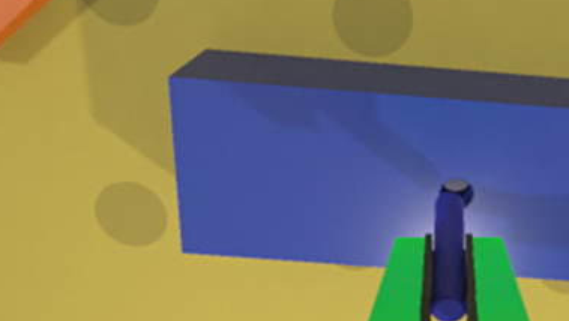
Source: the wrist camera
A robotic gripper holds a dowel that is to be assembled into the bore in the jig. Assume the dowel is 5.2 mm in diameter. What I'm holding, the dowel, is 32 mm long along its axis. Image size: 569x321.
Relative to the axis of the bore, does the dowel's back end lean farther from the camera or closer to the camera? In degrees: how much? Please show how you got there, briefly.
If it were straight, the dowel would be seen about 24° from end-on
It's seen about 30° from end-on
Its back end leans 30 - 24 = 6° farther from the camera, so its tip points closer to the camera
Answer: farther, 6 deg
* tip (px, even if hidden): (449, 203)
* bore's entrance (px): (456, 194)
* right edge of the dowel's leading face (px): (461, 202)
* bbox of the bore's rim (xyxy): [440, 179, 472, 208]
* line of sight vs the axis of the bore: 23 deg
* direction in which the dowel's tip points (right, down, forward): [0.00, -0.51, 0.86]
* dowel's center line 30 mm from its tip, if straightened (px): (449, 286)
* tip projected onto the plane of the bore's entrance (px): (449, 194)
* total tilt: 6 deg
